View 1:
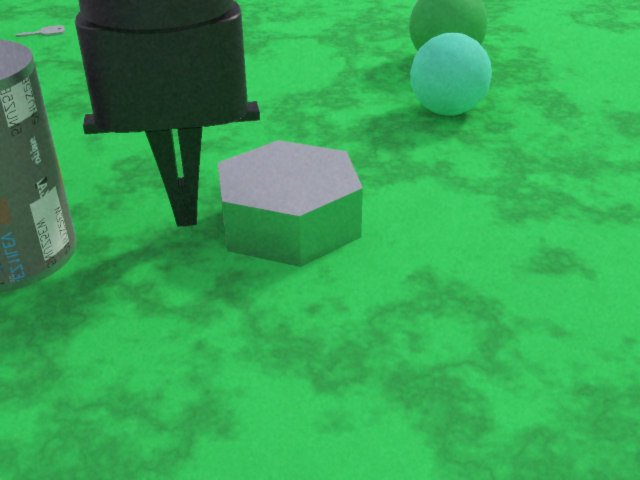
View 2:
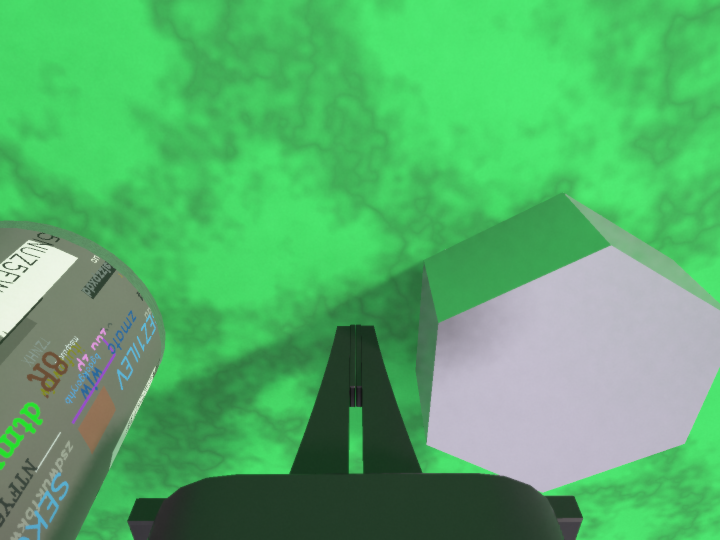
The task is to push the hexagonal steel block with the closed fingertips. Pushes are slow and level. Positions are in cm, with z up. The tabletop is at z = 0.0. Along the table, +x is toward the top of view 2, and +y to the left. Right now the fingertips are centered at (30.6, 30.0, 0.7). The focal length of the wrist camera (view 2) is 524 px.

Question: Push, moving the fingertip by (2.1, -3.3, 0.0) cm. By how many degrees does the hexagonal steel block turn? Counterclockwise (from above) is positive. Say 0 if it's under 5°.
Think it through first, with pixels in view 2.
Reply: The push goes from (355, 333) to (465, 276).
In view 2, it goes mostly right.
The center of mass is at (552, 350). Projected to the push's height, it's at (543, 332).
The push's line passes above the center of mass.
Pushing right, above the center of mass, turns it clockwise.
Answer: -20

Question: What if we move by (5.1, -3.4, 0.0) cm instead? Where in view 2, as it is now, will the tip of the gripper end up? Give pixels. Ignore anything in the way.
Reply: (481, 181)

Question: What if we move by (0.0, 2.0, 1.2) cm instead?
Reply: (288, 359)

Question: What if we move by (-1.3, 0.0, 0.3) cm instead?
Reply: (355, 371)

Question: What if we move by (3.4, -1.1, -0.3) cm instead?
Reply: (394, 233)

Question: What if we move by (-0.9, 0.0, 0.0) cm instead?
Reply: (355, 357)
